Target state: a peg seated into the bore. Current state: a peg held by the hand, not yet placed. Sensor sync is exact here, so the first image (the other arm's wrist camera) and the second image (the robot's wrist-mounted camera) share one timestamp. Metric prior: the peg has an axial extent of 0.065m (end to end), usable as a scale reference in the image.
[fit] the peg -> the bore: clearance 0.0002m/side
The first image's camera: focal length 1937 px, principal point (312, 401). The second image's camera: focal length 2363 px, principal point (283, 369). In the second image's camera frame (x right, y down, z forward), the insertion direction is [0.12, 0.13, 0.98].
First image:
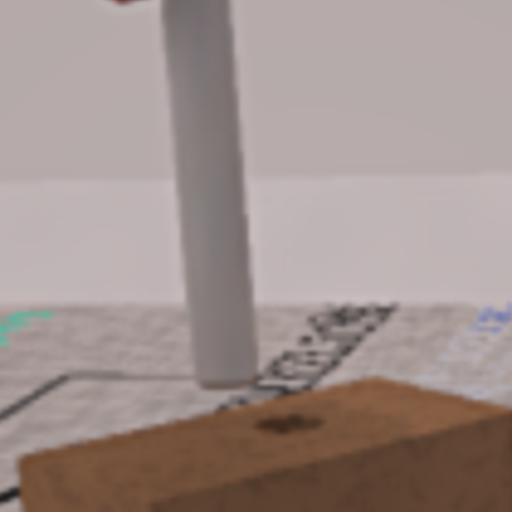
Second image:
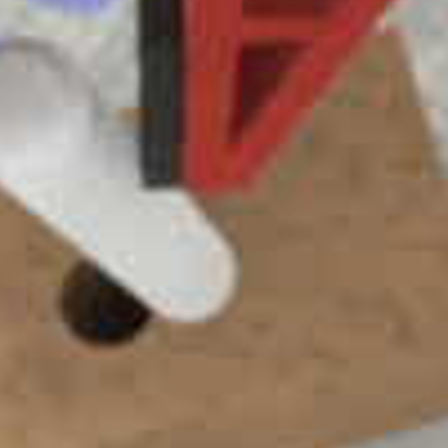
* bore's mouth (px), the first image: (289, 424)
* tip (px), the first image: (226, 386)
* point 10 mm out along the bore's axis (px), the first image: (285, 340)
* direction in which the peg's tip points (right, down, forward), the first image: [0.07, 0.97, 0.21]
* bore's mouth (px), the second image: (107, 299)
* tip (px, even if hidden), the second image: (188, 275)
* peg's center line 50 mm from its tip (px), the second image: (67, 154)
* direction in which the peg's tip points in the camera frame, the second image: [0.10, 0.10, 0.99]
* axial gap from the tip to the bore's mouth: 5.7 mm
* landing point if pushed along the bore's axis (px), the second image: (199, 287)
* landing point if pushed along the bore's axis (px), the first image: (229, 434)
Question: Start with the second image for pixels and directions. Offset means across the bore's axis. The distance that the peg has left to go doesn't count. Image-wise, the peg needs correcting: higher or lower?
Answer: Lower
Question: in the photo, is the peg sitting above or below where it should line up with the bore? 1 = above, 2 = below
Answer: 1
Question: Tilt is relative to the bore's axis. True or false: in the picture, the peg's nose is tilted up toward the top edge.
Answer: True
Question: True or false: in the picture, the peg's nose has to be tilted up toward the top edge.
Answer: False
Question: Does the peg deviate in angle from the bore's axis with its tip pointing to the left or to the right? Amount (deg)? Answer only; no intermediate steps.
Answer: left, 1°
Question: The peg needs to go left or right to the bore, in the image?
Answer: Left
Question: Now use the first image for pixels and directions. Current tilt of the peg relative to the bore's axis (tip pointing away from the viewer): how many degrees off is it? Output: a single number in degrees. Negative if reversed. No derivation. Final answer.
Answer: -1
